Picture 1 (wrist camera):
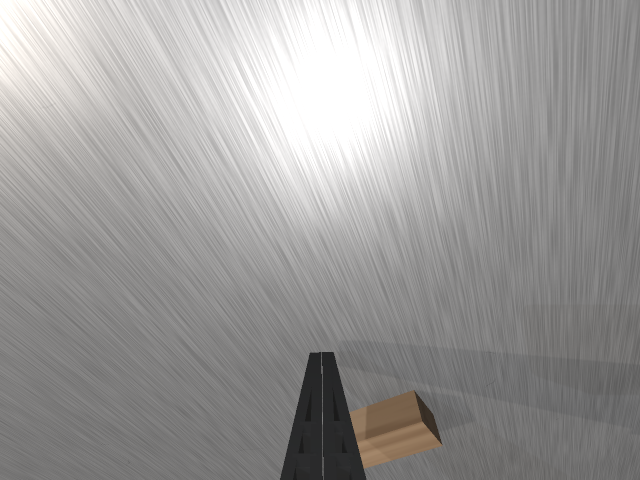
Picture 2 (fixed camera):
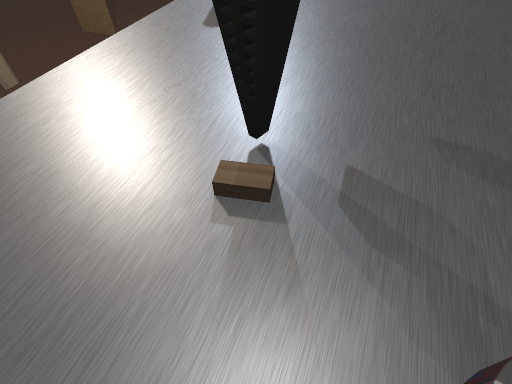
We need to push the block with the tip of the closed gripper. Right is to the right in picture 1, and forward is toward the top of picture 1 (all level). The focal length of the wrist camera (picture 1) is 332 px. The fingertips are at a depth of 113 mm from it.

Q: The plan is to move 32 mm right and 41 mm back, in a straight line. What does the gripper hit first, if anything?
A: The block

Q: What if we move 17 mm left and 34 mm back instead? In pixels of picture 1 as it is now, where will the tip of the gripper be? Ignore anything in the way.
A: [277, 420]
